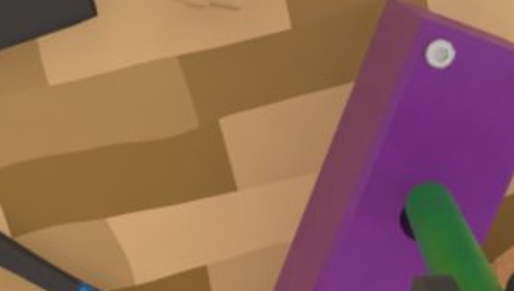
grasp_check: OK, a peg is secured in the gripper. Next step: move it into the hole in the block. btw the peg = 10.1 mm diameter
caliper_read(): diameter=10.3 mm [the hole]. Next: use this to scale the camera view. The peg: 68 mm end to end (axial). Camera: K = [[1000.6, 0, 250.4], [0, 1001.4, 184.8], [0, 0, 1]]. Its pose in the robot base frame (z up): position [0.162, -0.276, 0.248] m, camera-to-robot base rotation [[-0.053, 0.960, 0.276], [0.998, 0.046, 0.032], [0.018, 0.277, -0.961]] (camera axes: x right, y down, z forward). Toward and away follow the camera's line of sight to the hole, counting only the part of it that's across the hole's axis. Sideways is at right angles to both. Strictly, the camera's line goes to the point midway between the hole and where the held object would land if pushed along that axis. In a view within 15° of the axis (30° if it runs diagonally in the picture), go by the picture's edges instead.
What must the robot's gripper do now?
Tilt the peg's rear end 3° right, pivoting on its tip. Move the peg 2.5 mm left and 2.3 mm farther from the camera. Then push it straight in.
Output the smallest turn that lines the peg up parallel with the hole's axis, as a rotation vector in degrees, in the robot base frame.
[-3, 0, 0]
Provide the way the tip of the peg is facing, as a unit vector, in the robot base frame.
[0.00, 0.05, -1.00]
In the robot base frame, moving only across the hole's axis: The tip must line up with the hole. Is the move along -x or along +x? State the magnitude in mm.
+x, 3.3 mm
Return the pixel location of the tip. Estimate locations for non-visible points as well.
(429, 204)
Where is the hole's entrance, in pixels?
(423, 218)
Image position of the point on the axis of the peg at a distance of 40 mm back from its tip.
(460, 273)
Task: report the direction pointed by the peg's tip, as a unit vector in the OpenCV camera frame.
[0.04, -0.28, 0.96]
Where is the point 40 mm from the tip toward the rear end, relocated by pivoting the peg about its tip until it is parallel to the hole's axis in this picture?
(473, 273)
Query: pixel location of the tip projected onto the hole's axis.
(424, 219)
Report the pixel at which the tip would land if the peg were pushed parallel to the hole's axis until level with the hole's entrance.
(428, 204)
